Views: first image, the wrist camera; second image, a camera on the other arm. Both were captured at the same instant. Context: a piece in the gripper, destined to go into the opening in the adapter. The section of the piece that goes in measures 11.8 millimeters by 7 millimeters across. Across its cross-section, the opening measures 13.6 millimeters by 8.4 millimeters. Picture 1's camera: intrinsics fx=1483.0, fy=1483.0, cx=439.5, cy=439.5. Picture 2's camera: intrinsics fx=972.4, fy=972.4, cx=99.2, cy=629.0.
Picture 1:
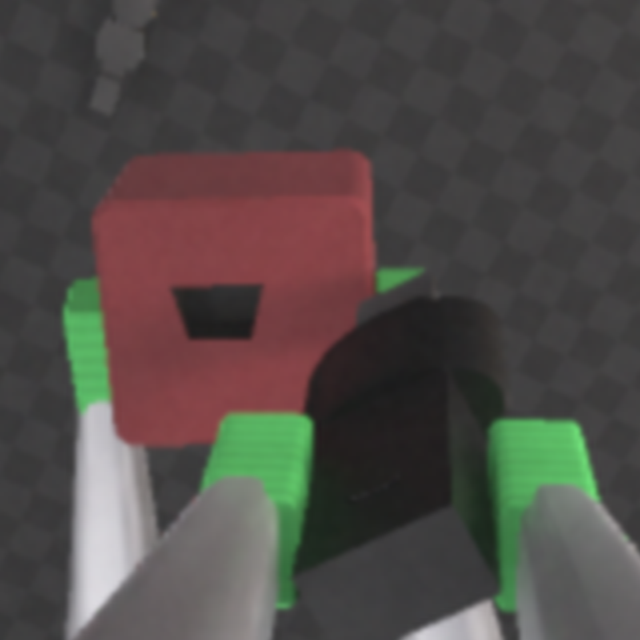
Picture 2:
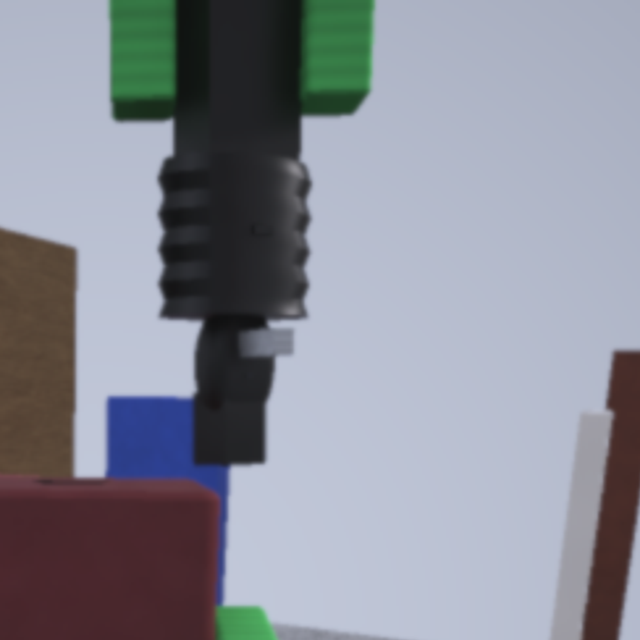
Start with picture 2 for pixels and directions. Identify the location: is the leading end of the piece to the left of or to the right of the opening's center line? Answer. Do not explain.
Right

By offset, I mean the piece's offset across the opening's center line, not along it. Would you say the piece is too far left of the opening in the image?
No

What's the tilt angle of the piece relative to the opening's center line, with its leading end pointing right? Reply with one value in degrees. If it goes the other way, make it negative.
2

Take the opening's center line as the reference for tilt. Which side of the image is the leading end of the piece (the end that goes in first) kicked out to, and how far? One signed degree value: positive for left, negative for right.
-2°

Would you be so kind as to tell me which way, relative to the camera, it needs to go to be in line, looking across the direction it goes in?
Toward the camera

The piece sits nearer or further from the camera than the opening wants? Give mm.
Further, 3 mm.

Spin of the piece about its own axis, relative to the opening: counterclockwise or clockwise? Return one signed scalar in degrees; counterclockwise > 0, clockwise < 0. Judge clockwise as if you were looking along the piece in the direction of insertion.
26

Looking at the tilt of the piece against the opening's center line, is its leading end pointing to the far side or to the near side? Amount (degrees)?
Far side, 1 deg

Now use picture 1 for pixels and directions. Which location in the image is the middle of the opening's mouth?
(218, 312)

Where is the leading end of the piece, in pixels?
(405, 305)

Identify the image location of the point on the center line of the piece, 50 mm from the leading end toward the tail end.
(401, 448)

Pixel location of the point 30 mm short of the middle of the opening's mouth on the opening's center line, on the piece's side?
(196, 385)

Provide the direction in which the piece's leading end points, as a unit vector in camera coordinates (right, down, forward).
[-0.01, -0.41, 0.91]

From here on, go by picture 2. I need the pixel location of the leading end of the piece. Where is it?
(233, 464)

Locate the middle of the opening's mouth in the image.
(71, 482)

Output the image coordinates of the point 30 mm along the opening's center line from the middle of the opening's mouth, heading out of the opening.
(73, 292)

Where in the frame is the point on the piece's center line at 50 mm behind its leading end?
(236, 139)

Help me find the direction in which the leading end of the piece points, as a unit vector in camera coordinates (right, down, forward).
[0.02, 0.97, 0.23]

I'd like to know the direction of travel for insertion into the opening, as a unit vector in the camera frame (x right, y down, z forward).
[-0.01, 0.98, 0.21]

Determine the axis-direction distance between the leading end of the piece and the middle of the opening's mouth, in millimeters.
3 mm

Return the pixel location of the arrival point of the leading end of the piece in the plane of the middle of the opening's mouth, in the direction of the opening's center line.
(232, 484)

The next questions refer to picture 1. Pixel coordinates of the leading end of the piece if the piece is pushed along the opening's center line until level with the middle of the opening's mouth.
(405, 298)

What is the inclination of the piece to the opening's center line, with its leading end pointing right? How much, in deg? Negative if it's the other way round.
2
